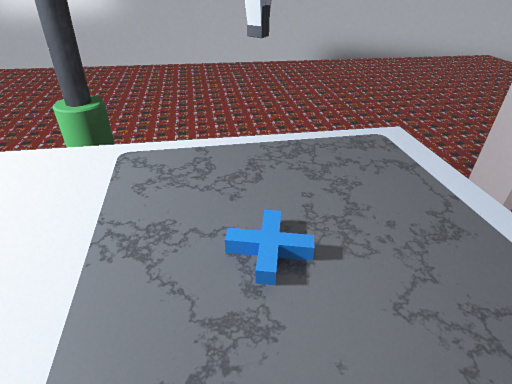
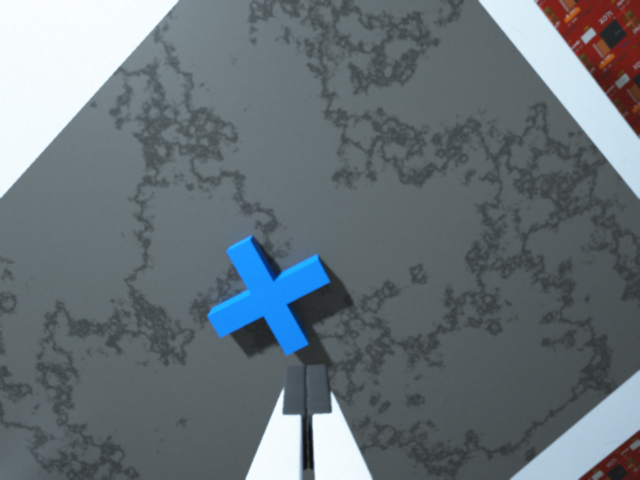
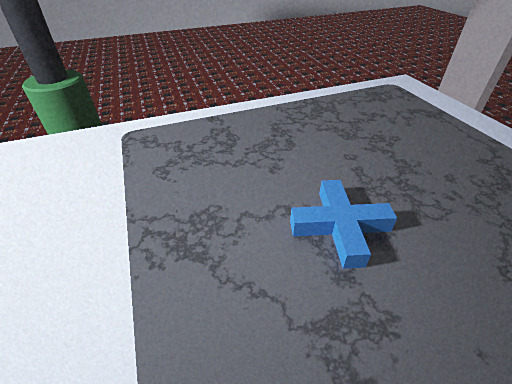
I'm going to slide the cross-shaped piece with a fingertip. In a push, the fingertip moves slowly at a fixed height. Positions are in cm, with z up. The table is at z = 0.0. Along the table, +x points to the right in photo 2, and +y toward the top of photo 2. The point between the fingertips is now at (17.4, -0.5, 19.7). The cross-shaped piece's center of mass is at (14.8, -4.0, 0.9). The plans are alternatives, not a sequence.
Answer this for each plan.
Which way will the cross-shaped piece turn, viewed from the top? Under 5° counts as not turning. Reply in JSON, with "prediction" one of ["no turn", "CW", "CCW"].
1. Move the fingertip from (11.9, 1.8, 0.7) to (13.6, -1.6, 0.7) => {"prediction": "no turn"}
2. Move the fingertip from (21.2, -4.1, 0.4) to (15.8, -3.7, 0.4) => {"prediction": "CCW"}
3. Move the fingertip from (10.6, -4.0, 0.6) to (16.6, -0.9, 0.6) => {"prediction": "CW"}
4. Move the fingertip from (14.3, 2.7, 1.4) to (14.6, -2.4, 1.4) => {"prediction": "CCW"}
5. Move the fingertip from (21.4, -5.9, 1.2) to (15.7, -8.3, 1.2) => {"prediction": "CW"}
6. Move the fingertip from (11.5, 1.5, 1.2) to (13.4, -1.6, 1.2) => {"prediction": "no turn"}
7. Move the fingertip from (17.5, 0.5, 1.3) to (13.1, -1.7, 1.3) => {"prediction": "CCW"}
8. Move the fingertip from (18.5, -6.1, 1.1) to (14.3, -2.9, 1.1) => {"prediction": "CCW"}
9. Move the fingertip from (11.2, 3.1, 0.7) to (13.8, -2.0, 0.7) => {"prediction": "no turn"}
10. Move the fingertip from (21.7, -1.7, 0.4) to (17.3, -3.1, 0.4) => {"prediction": "no turn"}
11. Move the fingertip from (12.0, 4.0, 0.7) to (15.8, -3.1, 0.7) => {"prediction": "CW"}
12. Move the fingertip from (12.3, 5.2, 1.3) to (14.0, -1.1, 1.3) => {"prediction": "no turn"}
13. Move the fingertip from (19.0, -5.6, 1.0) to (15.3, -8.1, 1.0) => {"prediction": "CW"}
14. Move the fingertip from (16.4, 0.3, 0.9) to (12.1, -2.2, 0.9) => {"prediction": "CCW"}
